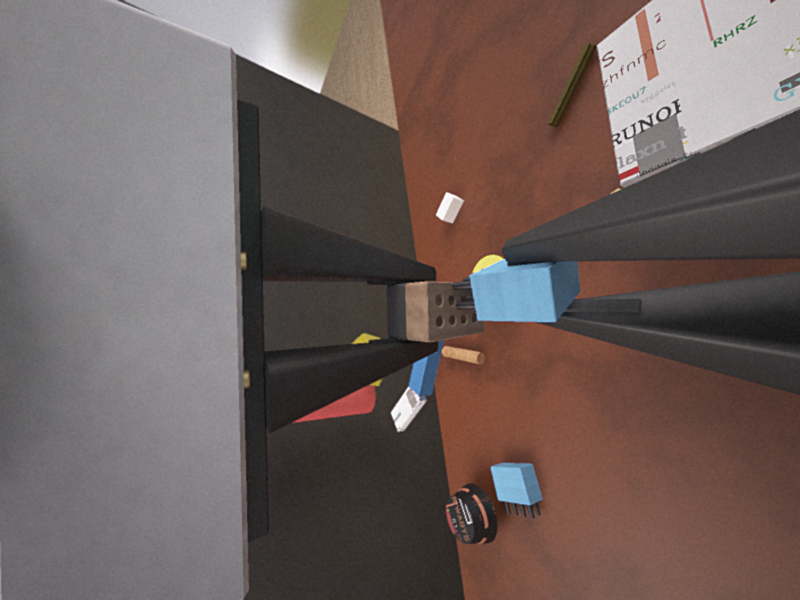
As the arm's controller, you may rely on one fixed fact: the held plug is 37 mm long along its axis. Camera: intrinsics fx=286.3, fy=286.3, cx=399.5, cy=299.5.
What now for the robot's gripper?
Tilt the held plug's tail end 2° toward the camera, pivoting on its leading end. Roll it 16° clockwise, as seen from its tail end. Shift the held plug 9 mm down in the image and 8 mm toward the camera. Then push it straight in.
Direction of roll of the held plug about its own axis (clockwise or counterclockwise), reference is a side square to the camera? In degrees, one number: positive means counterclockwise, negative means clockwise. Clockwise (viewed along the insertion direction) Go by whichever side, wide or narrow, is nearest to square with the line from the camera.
14
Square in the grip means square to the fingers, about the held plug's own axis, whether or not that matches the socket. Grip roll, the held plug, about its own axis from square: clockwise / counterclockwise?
Clockwise
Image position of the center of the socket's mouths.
(458, 309)
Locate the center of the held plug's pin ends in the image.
(470, 287)
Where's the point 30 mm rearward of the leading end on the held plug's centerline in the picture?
(546, 282)
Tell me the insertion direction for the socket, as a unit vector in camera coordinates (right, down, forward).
[-0.68, 0.02, 0.73]
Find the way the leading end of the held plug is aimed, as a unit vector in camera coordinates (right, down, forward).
[-0.71, 0.03, 0.70]
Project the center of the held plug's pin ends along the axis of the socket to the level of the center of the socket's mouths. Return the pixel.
(469, 287)
